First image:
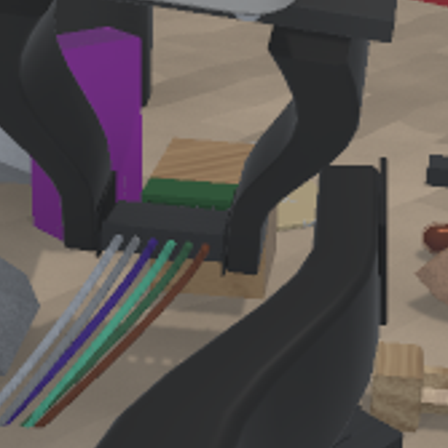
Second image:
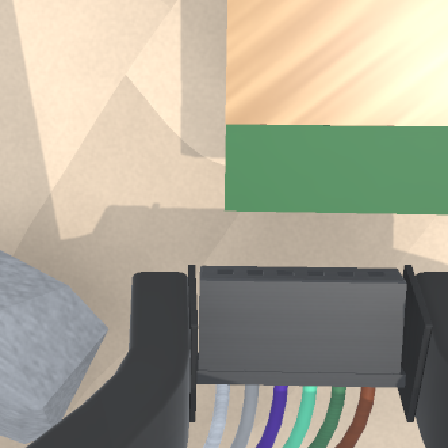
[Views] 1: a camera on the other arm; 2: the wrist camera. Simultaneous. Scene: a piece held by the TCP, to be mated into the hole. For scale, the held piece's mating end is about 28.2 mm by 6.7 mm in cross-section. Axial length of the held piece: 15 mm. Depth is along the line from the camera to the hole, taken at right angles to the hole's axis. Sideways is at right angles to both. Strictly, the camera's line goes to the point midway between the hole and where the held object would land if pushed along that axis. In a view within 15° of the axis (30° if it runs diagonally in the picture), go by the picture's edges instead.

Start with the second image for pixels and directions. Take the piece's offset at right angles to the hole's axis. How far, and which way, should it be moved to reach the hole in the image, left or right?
4.9 mm right

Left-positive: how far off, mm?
4.9 mm

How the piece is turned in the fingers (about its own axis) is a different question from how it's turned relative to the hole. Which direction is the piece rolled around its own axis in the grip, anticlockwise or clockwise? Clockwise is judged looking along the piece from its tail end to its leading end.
anticlockwise

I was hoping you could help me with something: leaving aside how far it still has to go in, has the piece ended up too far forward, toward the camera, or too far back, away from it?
forward

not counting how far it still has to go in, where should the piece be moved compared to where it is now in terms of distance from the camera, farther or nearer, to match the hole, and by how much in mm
farther, 3.9 mm

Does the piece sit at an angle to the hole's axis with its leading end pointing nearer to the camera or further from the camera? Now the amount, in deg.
0°
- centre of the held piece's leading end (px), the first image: [174, 217]
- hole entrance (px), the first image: [201, 216]
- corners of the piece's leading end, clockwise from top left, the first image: [119, 199], [231, 211], [229, 234], [118, 223]
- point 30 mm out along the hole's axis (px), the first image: [179, 267]
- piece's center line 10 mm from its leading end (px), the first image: [166, 233]
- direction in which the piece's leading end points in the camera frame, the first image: [0.01, -0.37, 0.93]
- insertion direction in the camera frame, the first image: [0.01, -0.37, 0.93]
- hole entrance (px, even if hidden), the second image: [339, 204]
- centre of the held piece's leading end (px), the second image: [300, 273]
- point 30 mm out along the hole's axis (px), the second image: [329, 402]
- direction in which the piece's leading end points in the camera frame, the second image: [0.00, -0.95, -0.30]
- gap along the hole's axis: 0.0090 m
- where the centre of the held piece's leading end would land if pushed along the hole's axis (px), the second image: [303, 209]
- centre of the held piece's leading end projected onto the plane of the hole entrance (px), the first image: [181, 203]

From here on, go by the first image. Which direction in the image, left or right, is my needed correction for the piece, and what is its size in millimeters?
Right, 6.1 mm
